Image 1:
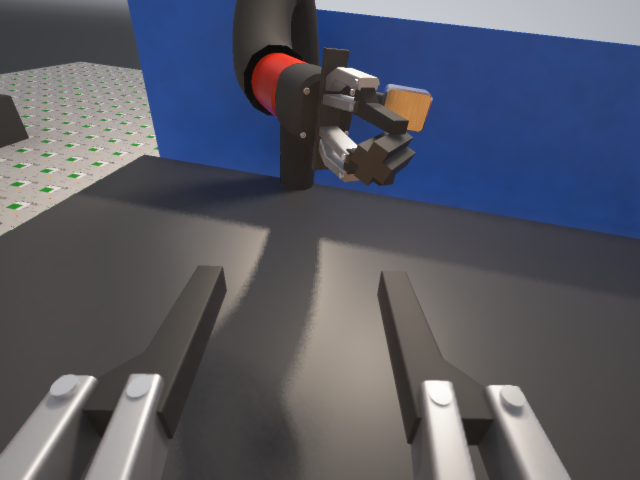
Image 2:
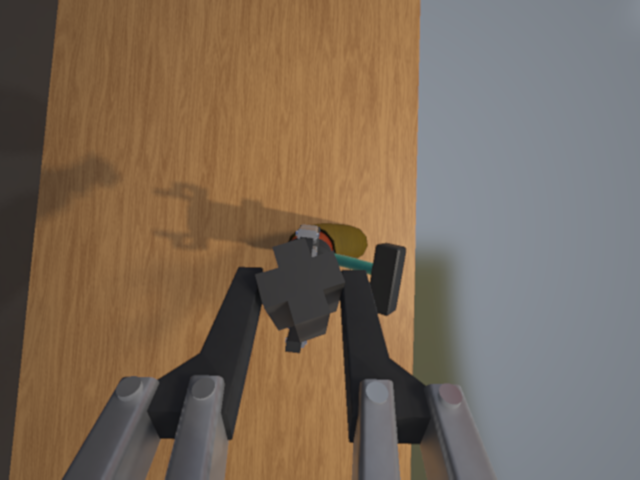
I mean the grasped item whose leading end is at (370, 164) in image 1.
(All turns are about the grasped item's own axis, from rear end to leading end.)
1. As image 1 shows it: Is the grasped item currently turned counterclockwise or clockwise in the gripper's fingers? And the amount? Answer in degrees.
Clockwise, 20 deg
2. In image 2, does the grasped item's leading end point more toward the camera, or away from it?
Away
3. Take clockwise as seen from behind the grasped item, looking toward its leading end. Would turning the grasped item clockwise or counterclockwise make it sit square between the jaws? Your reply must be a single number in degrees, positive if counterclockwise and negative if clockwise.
-20
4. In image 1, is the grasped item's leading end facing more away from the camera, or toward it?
Toward
